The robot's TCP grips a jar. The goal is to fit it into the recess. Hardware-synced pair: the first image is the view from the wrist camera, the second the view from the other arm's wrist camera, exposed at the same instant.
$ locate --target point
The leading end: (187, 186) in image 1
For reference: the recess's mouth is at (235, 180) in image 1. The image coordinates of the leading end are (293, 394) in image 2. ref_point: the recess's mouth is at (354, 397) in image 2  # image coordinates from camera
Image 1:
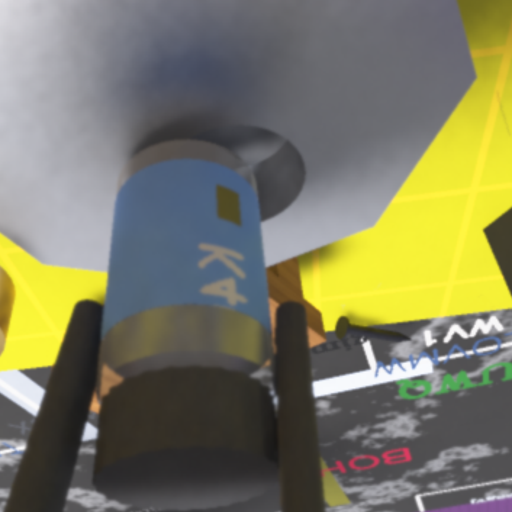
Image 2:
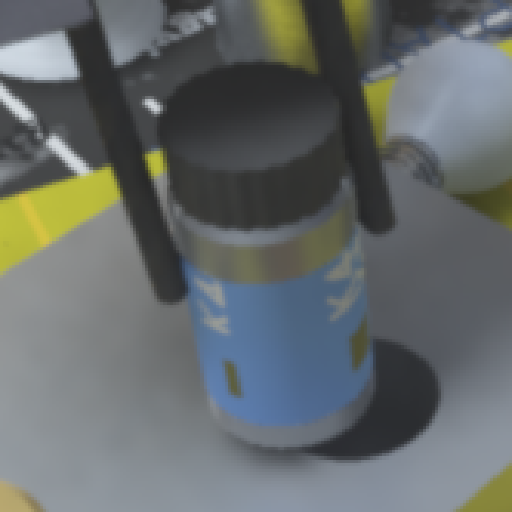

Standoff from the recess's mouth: 3.1 mm
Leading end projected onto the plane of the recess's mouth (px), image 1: (187, 176)
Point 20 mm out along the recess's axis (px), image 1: (242, 249)
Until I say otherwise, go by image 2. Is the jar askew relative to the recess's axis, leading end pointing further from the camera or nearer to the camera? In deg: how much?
Further, 0.5°
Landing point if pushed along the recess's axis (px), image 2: (295, 405)
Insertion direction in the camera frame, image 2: [0.01, 0.71, 0.70]
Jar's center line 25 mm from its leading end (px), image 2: (277, 293)
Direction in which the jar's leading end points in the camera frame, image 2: [0.01, 0.70, 0.71]
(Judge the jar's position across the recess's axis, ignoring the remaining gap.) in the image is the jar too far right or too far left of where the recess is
too far left
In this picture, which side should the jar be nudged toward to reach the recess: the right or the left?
It should be nudged toward the right.
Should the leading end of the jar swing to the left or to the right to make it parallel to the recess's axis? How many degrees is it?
Left, 0.3°
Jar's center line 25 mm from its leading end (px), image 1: (187, 278)
